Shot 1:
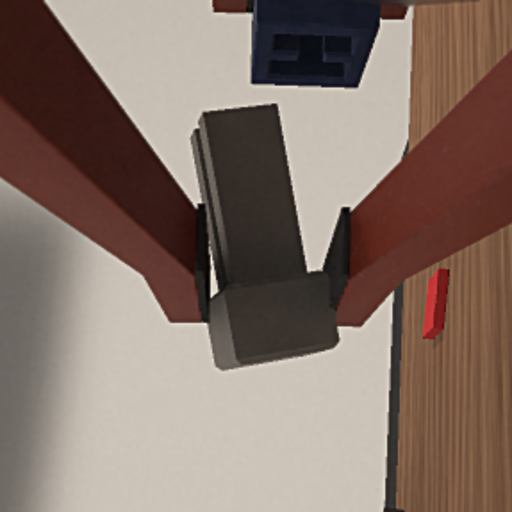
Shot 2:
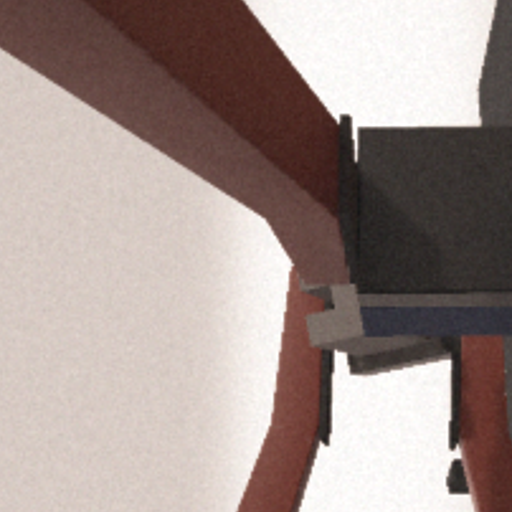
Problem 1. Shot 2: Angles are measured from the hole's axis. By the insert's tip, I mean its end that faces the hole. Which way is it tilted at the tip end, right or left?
left
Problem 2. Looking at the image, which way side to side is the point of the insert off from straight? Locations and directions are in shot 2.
Left
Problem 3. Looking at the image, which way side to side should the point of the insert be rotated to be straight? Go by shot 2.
Right
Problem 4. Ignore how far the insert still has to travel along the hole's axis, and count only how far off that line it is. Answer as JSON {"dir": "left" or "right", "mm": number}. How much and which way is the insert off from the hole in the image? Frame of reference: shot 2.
{"dir": "left", "mm": 13.5}
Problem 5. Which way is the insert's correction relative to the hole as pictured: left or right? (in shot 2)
Right
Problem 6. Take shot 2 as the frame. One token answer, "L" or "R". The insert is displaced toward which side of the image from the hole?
L
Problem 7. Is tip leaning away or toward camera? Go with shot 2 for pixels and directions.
toward
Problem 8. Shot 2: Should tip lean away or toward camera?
away
